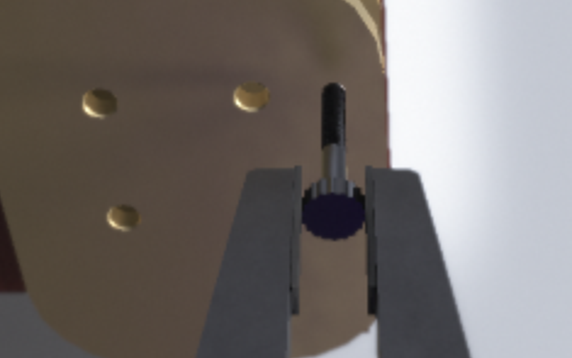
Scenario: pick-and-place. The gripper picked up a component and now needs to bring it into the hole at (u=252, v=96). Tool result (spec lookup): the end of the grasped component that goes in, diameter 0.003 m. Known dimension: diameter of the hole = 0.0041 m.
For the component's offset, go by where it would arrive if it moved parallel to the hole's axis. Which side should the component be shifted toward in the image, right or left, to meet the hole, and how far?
Left, 10.2 mm

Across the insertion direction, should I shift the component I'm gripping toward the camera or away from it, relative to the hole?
I should shift it away from the camera.

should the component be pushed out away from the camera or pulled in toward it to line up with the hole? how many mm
pushed out away from the camera, 3.6 mm

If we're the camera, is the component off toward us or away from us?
toward us
